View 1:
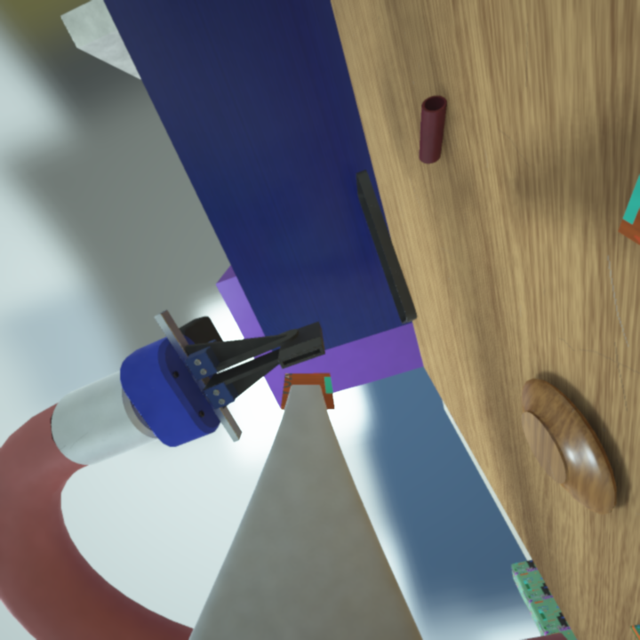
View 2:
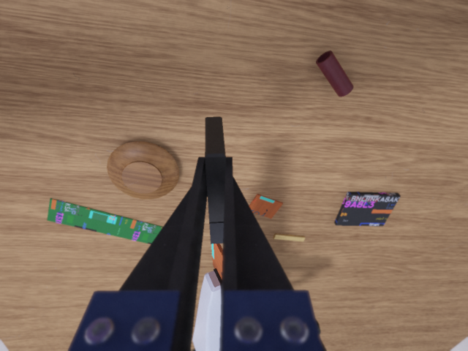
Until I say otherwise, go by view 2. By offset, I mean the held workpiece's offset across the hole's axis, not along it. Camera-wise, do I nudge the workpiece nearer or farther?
nearer

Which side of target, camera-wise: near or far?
Far.

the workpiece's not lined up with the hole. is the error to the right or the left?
to the right

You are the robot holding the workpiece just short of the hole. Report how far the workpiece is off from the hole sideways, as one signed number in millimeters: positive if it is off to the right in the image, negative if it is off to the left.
+1.0 mm

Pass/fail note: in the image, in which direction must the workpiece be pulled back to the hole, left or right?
Left
